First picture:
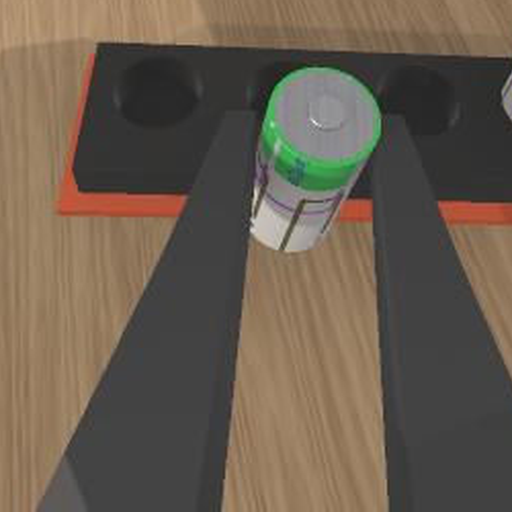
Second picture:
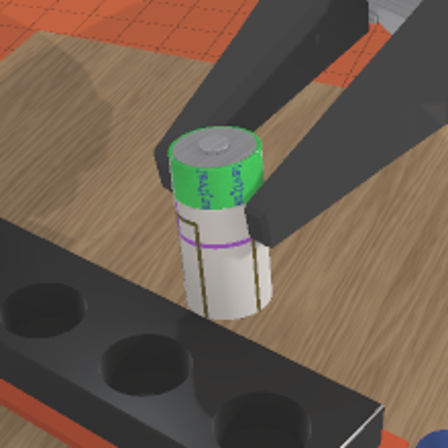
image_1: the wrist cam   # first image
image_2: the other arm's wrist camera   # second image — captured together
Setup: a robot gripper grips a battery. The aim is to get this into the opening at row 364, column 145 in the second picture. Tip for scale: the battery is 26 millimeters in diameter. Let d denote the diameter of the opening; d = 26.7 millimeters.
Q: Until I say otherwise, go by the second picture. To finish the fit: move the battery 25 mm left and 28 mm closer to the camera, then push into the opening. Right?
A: Not yet. Swing the battery's top 4° right and 4° closer to the camera, pivoting on its bottom. Then make that move, and slide it straight in.
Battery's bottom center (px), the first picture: [287, 206]
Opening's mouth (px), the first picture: [289, 95]
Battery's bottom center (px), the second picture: [229, 295]
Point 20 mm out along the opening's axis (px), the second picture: [141, 309]
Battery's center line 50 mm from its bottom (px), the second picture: [214, 146]
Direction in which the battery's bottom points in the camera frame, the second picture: [0.10, 0.80, 0.59]
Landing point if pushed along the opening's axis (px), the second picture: [229, 299]
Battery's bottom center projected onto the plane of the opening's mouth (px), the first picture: [287, 208]
